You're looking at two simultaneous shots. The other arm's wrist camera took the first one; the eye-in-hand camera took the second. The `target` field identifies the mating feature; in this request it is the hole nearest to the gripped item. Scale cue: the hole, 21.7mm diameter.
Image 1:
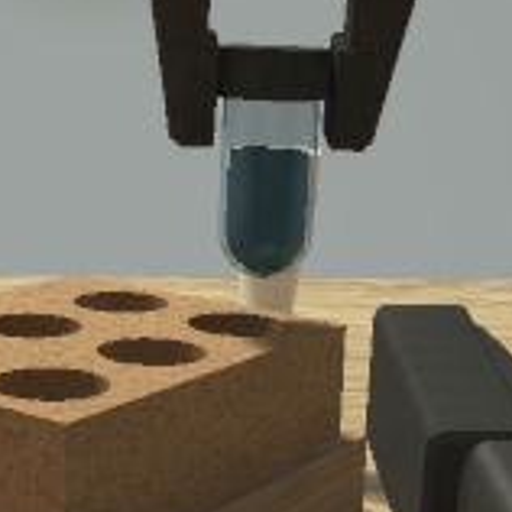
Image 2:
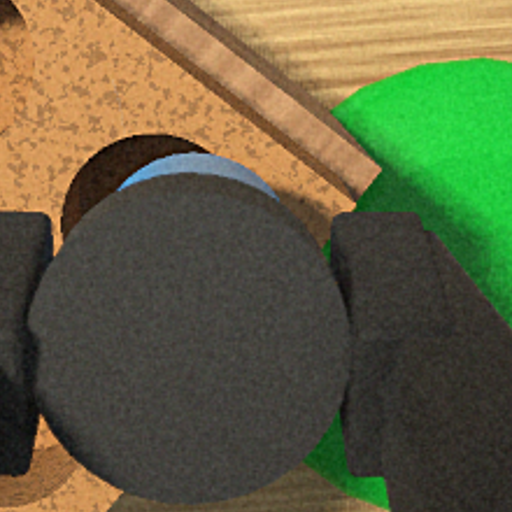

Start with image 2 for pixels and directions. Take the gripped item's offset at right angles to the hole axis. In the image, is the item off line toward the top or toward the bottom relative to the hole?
Toward the top
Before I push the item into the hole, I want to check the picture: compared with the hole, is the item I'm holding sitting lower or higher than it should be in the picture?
higher
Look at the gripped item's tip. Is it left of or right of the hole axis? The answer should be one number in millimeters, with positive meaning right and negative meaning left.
5
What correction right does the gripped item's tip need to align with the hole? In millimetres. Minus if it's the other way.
-5
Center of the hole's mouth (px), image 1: [237, 324]
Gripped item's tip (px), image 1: [263, 276]
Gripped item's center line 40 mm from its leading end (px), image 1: [271, 87]
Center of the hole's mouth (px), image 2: [153, 226]
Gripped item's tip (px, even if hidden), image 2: [196, 232]
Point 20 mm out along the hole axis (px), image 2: [145, 261]
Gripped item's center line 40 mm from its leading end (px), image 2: [189, 325]
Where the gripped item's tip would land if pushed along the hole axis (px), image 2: [197, 216]
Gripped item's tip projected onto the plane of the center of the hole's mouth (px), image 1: [261, 323]
